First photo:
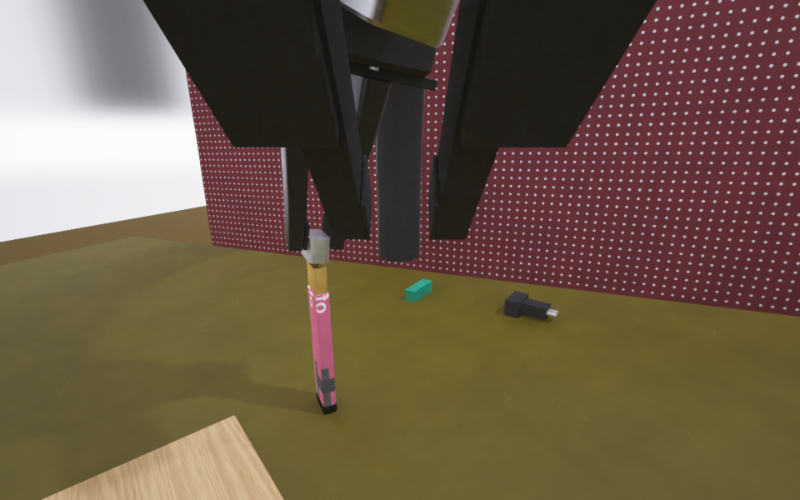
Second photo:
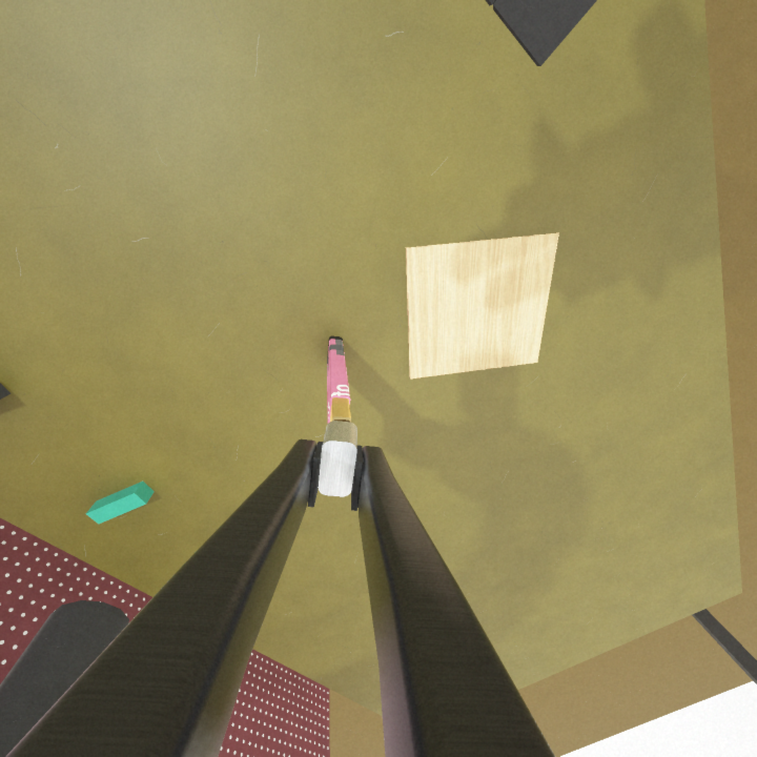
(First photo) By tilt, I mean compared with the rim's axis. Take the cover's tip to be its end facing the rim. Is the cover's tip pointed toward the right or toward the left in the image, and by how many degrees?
Toward the left, 7°
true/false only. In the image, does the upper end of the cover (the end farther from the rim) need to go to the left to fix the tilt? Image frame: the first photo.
true
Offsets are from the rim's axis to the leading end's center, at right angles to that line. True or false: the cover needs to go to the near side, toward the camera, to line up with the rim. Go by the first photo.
True
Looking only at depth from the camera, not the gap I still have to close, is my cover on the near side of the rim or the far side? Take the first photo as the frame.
It's on the far side.
